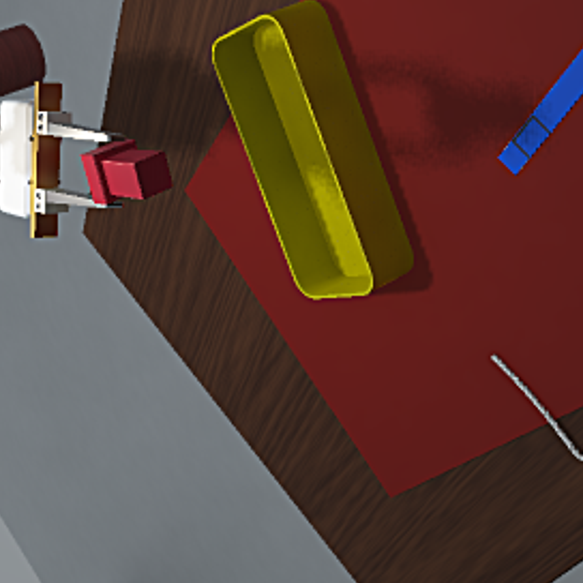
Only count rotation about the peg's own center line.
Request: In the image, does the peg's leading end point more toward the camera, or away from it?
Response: Toward

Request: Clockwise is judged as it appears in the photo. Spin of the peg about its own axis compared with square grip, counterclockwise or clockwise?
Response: Counterclockwise

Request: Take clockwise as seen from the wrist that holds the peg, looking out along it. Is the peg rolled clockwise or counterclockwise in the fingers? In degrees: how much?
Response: 19 degrees clockwise

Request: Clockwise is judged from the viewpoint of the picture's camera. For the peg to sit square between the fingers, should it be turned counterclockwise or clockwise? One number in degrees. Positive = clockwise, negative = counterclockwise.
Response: 19
